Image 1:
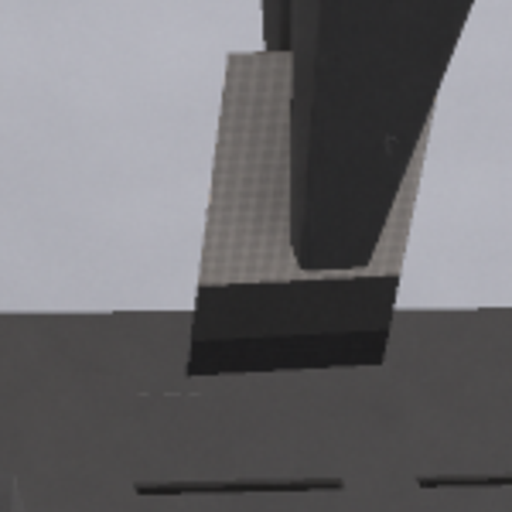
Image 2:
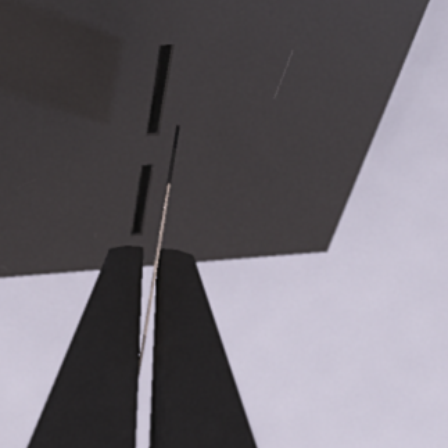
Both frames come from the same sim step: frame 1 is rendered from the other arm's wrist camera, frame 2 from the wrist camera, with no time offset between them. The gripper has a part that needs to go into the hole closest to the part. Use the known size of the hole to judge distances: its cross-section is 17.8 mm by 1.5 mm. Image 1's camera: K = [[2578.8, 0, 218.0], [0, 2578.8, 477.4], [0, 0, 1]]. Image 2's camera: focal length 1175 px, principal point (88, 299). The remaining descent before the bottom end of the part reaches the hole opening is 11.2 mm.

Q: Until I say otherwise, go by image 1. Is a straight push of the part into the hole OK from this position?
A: No. Swing the part's back end 17° farther from the camera, pivoting on its tip. Move the part 3 mm left and 1 mm closer to the camera. Then slide it straight in.
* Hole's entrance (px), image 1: (240, 486)
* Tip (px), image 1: (284, 368)
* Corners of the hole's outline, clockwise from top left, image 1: (136, 484), (338, 479), (343, 488), (139, 493)
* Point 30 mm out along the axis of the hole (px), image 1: (277, 158)
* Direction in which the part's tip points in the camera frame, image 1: [-0.10, 0.69, 0.72]
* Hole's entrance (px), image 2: (159, 92)
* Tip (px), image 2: (170, 168)
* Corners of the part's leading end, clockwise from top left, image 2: (176, 126), (179, 126), (165, 208), (162, 207)
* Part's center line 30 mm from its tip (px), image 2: (141, 354)
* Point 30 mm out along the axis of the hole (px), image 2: (198, 275)
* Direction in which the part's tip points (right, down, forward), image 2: [0.16, -0.80, 0.58]
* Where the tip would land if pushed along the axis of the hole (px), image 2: (157, 105)
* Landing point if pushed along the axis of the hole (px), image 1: (270, 485)

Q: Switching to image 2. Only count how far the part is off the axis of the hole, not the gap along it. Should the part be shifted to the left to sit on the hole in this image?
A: No

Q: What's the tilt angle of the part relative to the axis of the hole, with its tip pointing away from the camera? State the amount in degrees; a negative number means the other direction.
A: 7

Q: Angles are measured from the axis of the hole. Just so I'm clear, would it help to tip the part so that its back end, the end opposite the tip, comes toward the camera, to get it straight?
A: No
